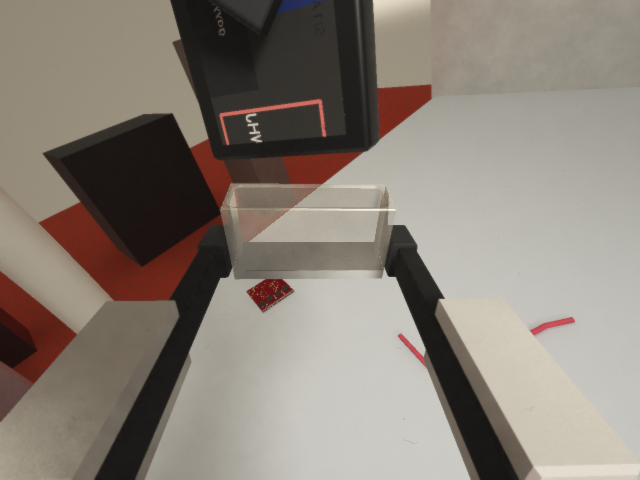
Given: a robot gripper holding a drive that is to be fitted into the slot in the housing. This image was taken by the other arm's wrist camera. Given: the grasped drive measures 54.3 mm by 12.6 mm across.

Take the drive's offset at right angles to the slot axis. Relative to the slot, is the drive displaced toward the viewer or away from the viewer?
Toward the viewer
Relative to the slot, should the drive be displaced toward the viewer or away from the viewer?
Away from the viewer
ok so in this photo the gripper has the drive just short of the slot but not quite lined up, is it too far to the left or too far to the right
too far to the left
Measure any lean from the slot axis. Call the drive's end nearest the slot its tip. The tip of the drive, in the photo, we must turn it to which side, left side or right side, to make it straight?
left
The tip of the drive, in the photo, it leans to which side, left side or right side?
right
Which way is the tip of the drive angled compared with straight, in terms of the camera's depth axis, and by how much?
Toward the camera, 14°
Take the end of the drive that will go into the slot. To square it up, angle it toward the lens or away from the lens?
Away from the lens
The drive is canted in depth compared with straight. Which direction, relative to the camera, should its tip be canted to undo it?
Away from the camera
